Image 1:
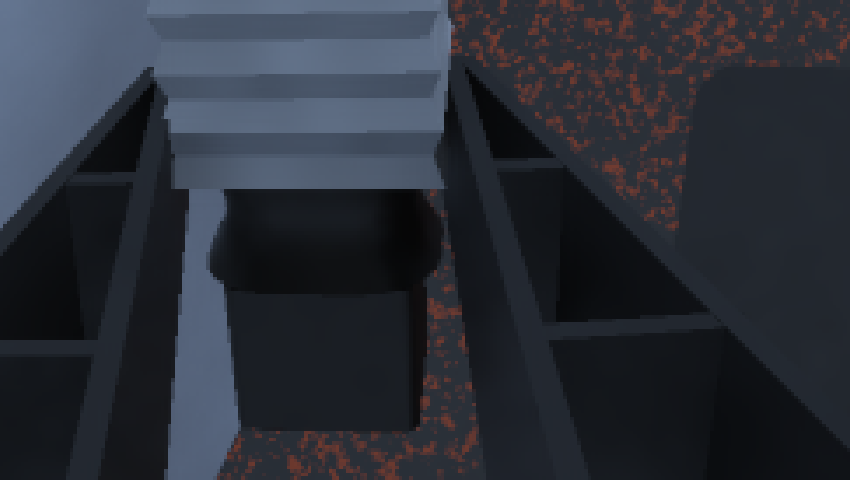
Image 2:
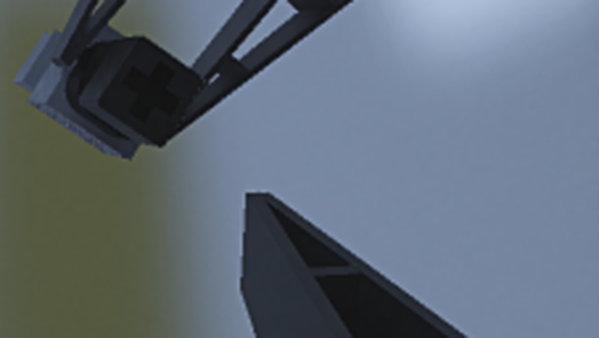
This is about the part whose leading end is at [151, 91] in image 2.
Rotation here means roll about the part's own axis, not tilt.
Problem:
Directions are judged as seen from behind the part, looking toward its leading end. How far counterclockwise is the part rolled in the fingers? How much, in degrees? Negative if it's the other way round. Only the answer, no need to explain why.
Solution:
-7
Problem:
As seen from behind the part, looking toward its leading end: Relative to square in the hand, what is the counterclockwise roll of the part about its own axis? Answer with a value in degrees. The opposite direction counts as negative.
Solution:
-7
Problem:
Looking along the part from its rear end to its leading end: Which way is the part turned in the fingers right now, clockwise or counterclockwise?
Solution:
Clockwise
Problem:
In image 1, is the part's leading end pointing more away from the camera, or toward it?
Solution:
Away
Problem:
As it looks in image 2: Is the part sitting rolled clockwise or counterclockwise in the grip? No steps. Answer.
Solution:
Counterclockwise
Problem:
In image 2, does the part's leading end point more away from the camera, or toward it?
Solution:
Toward
